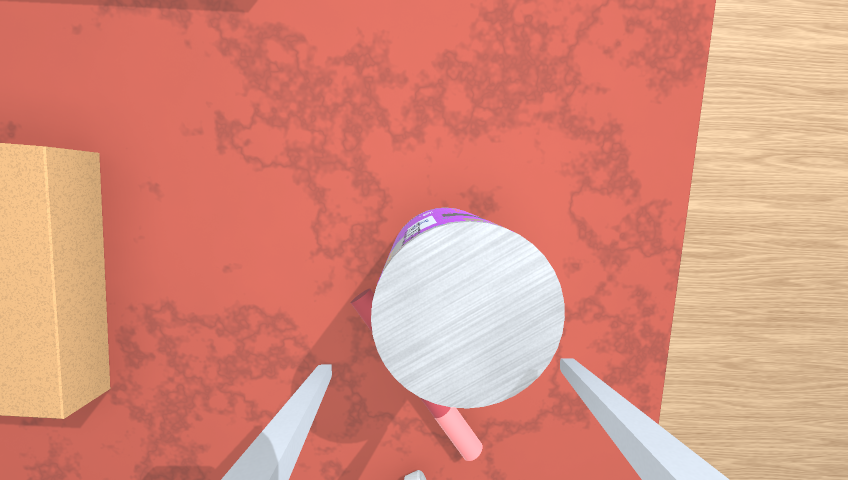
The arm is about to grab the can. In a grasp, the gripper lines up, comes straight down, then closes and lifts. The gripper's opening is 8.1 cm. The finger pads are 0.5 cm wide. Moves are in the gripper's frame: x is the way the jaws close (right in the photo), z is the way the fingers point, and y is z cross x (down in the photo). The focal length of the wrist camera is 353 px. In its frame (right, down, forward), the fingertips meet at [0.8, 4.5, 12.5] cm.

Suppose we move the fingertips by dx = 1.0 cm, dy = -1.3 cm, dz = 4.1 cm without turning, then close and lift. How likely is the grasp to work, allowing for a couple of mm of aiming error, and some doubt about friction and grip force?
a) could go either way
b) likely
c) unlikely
b
